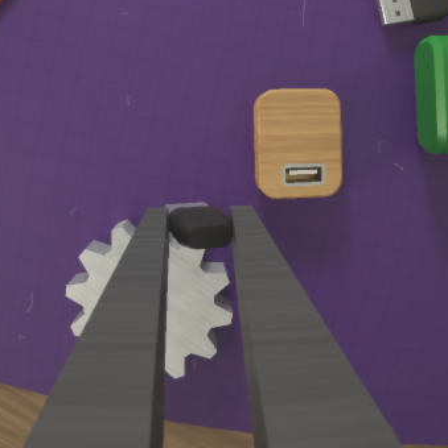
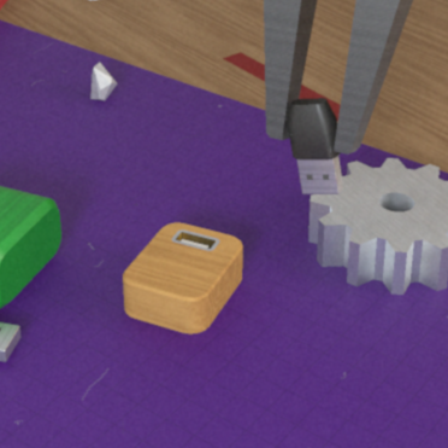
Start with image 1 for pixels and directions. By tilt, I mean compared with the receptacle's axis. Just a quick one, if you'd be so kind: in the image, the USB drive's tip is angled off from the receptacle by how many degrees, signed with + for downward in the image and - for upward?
-5.1°
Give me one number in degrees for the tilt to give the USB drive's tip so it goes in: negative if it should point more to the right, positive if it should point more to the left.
-13.4°
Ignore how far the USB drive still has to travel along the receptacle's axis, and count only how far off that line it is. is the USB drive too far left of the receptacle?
yes
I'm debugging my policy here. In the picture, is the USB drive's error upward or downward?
Downward
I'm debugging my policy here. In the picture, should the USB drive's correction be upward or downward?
Upward
